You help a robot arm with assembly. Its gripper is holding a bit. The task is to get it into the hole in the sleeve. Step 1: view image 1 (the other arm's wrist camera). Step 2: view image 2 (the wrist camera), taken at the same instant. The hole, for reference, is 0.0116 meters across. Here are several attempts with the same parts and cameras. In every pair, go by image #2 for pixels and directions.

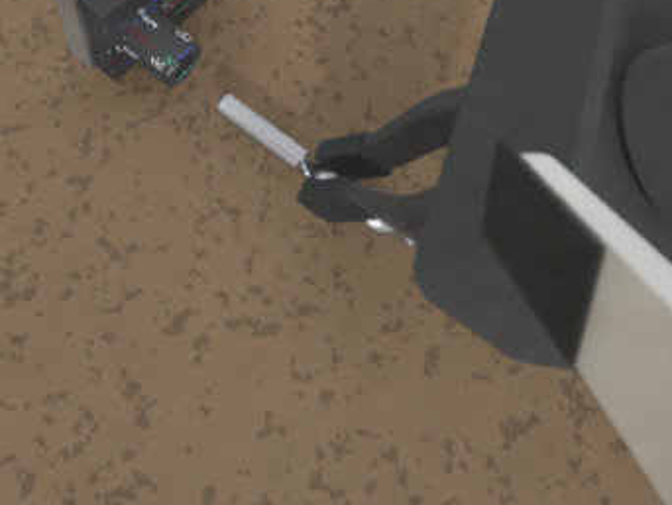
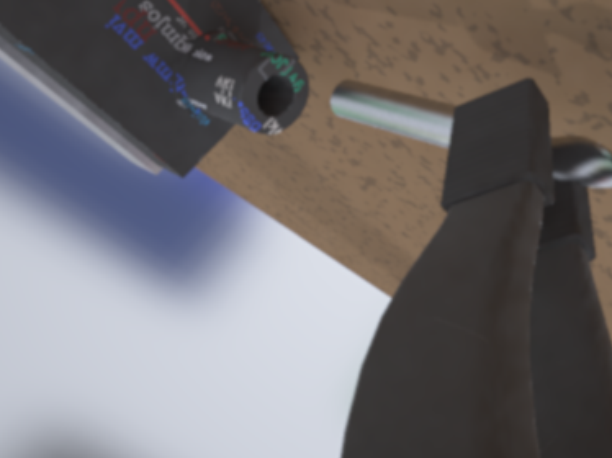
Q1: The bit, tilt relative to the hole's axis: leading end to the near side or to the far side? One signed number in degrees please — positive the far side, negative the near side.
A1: 2
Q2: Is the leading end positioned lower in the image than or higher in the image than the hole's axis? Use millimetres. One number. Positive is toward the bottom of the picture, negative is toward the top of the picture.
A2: -5.0
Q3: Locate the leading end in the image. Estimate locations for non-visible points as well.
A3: [343, 97]
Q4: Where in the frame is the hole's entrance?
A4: [277, 95]
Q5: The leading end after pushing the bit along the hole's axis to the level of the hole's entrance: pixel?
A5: [290, 80]

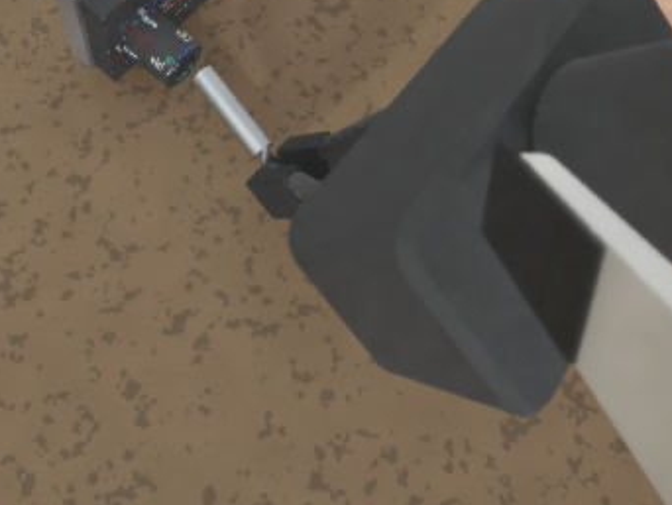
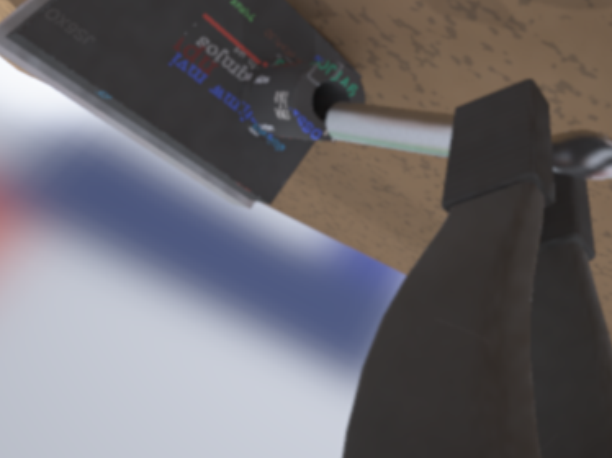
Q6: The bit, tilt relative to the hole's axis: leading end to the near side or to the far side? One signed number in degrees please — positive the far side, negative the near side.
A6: -12
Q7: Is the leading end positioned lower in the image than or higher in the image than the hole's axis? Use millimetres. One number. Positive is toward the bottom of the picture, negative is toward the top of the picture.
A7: 4.9
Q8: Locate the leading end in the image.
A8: [338, 120]
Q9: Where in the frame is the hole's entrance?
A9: [332, 101]
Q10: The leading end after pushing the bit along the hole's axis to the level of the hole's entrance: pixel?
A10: [319, 119]

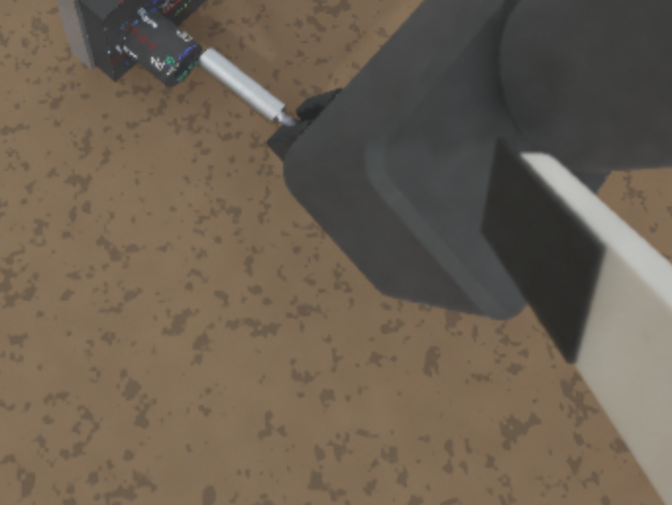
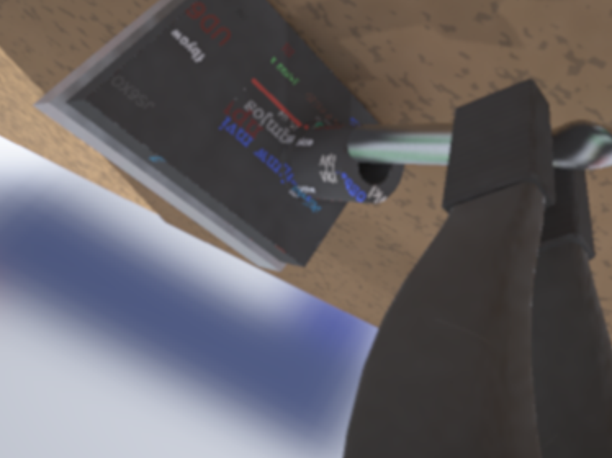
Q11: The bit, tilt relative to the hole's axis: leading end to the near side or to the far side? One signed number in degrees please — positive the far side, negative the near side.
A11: 0
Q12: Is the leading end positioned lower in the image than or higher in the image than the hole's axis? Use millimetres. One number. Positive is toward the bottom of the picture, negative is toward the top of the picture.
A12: -5.5
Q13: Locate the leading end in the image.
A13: [361, 143]
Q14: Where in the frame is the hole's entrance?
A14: [375, 163]
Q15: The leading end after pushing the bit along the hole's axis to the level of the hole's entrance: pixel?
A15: [355, 143]

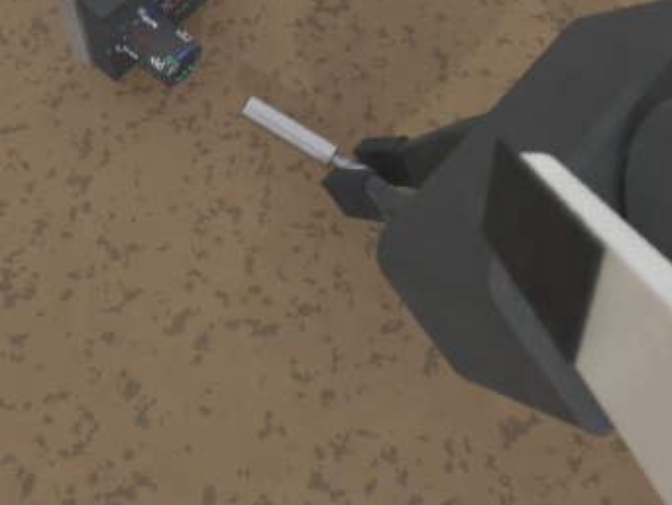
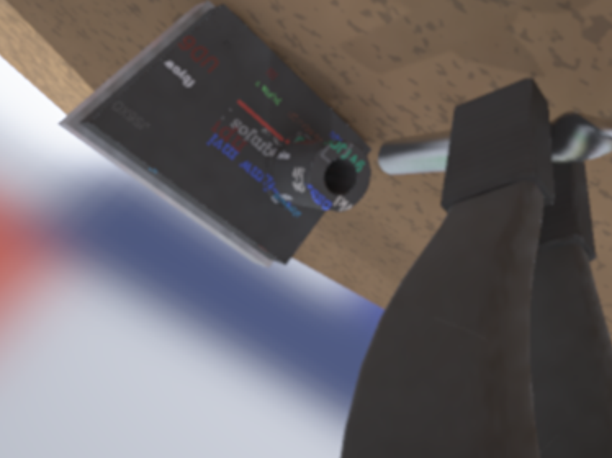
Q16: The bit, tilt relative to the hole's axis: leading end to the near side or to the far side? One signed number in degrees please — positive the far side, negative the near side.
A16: 6
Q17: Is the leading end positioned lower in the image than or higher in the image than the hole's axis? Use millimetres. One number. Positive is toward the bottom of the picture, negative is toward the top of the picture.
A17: -6.8
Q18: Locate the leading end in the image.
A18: [392, 156]
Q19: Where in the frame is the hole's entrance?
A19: [341, 176]
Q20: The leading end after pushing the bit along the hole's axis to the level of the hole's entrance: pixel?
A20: [338, 153]
